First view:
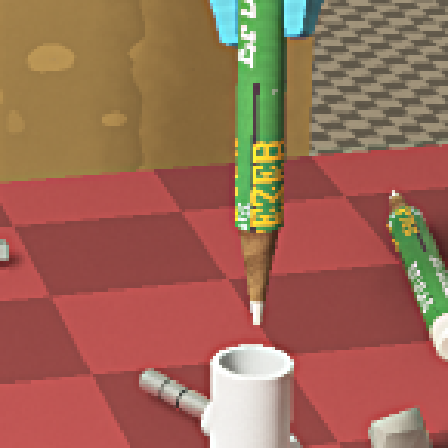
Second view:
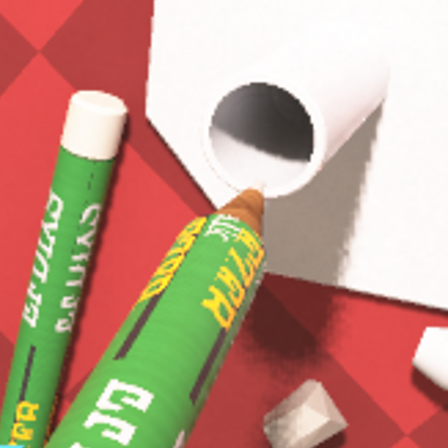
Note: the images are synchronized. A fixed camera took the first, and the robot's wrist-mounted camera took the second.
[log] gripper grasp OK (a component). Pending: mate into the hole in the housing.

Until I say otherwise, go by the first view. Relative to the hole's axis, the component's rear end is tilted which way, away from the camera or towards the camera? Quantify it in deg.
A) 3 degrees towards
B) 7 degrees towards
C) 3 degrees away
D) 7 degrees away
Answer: D
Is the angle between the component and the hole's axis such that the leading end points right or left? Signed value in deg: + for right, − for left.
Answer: 0
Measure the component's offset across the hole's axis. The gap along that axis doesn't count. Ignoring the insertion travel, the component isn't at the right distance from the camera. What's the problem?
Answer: It's too far from the camera.
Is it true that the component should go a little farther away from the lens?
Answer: No
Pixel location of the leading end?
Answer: [257, 325]
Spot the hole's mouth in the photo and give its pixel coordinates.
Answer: [252, 361]
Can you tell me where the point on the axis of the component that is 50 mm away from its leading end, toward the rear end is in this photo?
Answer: [261, 123]
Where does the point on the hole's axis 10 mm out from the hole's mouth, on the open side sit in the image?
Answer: [253, 324]
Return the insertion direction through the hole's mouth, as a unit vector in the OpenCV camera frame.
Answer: [0.00, 0.92, 0.39]
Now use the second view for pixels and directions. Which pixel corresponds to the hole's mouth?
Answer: [261, 136]
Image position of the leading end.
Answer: [260, 183]
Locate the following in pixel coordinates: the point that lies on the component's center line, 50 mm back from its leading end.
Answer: [167, 355]
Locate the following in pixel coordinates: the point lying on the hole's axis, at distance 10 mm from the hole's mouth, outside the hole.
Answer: [242, 151]
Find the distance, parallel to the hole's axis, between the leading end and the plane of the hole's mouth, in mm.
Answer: 7.3 mm
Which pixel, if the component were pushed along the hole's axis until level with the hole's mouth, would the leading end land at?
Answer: [273, 170]
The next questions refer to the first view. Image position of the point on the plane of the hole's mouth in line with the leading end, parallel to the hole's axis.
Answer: [256, 352]
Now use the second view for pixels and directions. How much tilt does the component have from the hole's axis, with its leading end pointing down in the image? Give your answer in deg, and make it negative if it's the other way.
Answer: -6
